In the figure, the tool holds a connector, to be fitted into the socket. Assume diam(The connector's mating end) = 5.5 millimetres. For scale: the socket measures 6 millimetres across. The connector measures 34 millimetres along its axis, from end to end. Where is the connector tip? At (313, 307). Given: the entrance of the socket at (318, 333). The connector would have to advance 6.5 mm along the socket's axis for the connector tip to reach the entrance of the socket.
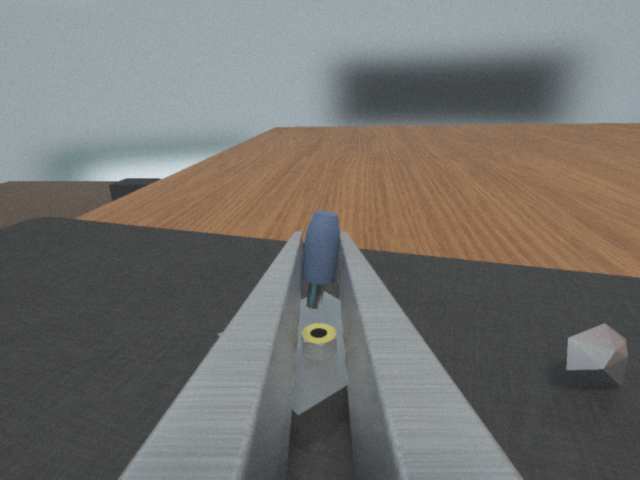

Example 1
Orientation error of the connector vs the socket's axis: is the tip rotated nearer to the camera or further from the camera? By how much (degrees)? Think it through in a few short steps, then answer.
If it were straight, the connector would be seen about 59° from end-on
It's seen about 66° from end-on
Its upper end leans 66 - 59 = 7° further from the camera, so its tip points nearer to the camera
So: 7° nearer

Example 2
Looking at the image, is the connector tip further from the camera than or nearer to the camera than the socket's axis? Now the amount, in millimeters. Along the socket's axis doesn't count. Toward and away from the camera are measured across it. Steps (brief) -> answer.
Tip at (313, 307), socket at (318, 333)
Gap along the axis ≈ 6.5 mm
Pushed straight in, it lands at (314, 323)
Its miss has a component of 9.2 px further from the camera
Scale that way ≈ 1.64 px/mm
Offset = 9.2 / 1.64 = 5.6 mm
So: 5.6 mm further

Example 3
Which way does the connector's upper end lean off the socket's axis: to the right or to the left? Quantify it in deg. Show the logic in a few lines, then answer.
Tip at (313, 307)
30 mm back along its center line: (324, 224)
If it were straight, that would be at (311, 226)
The difference has a component of 13.8 px to the right
At about 3.08 px/mm, that's 13.8 / 3.08 = 4.5 mm
Its upper end leans asin(4.5 / 30) = 9° that way, so its tip points to the left
So: 9° right
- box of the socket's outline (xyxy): [309, 328, 327, 338]
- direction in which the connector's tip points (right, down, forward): [-0.13, 0.96, 0.25]
